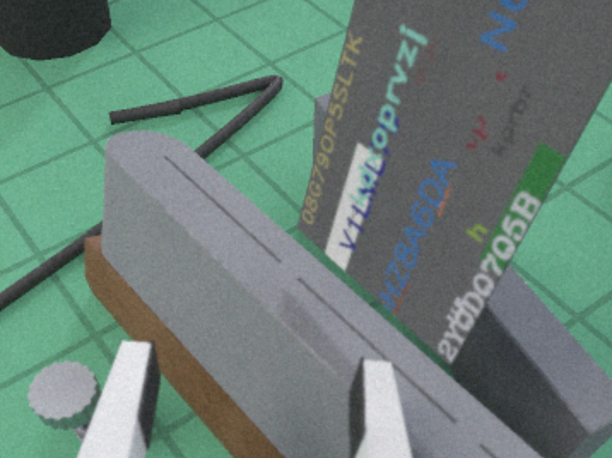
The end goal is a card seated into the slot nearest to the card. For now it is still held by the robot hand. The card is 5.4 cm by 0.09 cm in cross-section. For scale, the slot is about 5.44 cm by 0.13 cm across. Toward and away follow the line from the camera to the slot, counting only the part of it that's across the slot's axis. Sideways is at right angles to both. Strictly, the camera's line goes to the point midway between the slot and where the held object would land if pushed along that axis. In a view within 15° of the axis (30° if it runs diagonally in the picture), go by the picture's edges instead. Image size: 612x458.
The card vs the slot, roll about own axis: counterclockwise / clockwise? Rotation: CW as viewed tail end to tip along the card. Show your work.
Across its tip, its midline runs from (301, 231) to (446, 361)
Matched to the slot, that would run from (294, 232) to (452, 358)
So it's rolled about 5° clockwise
Final answer: Clockwise
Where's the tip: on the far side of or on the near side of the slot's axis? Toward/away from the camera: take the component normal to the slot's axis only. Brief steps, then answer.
Tip at (367, 290), slot at (371, 345)
Gap along the axis ≈ 11.6 mm
Pushed straight in, it lands at (350, 328)
Its miss has a component of 6.9 px to the far side
Scale that way ≈ 2.51 px/mm
Offset = 6.9 / 2.51 = 2.7 mm
Final answer: Far side
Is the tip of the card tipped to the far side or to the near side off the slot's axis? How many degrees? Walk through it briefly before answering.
Tip at (367, 290)
50 mm back along its center line: (457, 51)
If it were straight, that would be at (471, 57)
The difference has a component of 0.4 px to the far side
At about 1.55 px/mm, that's 0.4 / 1.55 = 0.3 mm
Its tail end leans asin(0.3 / 50) = 0° that way
Final answer: 0°
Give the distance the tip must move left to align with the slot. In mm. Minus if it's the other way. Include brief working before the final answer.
Tip at (367, 290), slot at (371, 345)
Gap along the axis ≈ 11.6 mm
Pushed straight in, it lands at (350, 328)
Its miss has a component of 26.0 px left
Scale that way ≈ 4.15 px/mm
Offset = 26.0 / 4.15 = 6.3 mm
Final answer: -6.3
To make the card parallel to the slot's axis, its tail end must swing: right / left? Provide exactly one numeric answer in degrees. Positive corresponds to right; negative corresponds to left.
3
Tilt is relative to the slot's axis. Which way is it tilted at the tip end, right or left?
right
